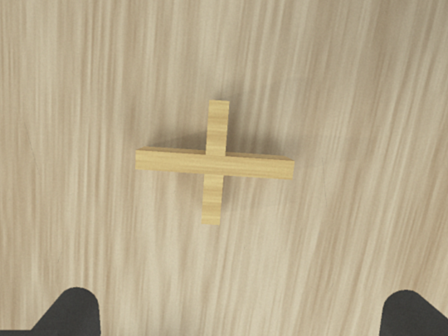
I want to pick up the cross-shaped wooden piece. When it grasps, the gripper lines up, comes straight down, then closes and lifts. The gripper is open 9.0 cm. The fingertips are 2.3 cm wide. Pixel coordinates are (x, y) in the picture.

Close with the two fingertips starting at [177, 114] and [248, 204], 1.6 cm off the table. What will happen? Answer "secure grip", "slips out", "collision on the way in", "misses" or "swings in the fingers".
secure grip
